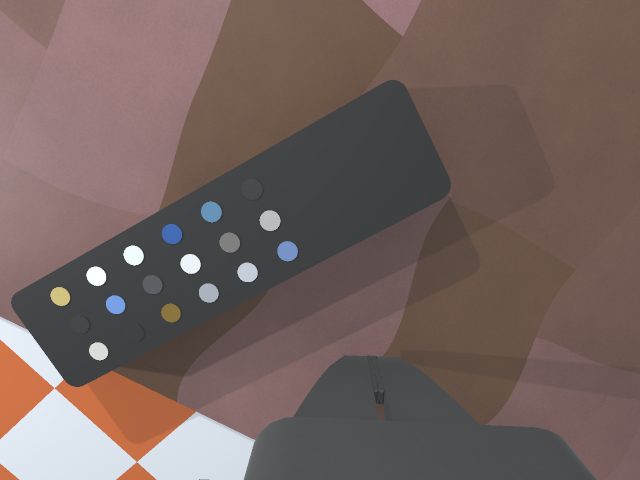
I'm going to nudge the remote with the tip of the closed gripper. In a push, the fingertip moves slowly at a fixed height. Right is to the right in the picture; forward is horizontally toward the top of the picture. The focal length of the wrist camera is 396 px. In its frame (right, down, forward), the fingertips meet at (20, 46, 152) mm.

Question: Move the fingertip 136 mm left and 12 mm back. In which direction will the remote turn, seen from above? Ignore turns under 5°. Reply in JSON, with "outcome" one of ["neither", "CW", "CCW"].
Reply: {"outcome": "neither"}
